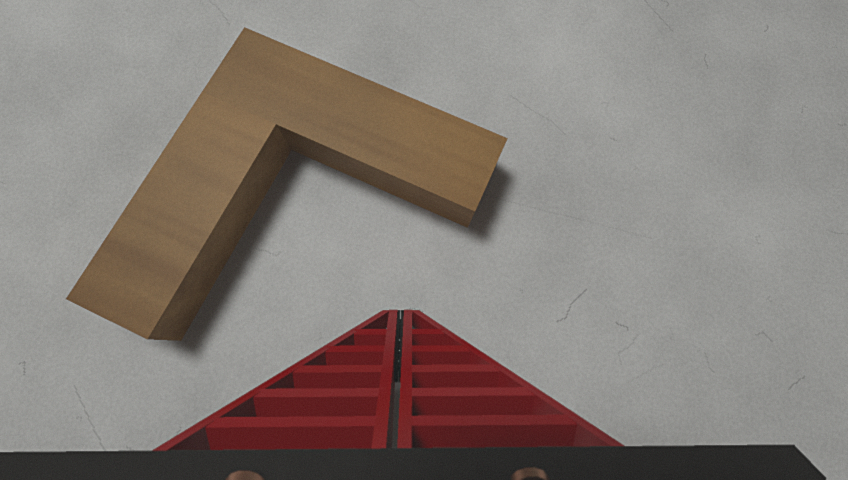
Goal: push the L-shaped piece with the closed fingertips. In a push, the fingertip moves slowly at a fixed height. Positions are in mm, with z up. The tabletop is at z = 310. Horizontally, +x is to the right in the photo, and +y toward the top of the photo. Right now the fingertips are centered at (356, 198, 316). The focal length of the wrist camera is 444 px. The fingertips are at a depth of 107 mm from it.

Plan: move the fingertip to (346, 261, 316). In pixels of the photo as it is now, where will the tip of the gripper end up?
(368, 82)

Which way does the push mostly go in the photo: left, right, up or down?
up

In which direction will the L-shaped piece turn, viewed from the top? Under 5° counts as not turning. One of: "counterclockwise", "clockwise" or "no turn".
counterclockwise

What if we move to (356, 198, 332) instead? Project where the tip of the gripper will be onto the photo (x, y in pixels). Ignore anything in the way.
(398, 311)

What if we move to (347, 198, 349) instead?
(343, 302)

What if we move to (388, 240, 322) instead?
(528, 146)

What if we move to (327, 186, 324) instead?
(264, 368)
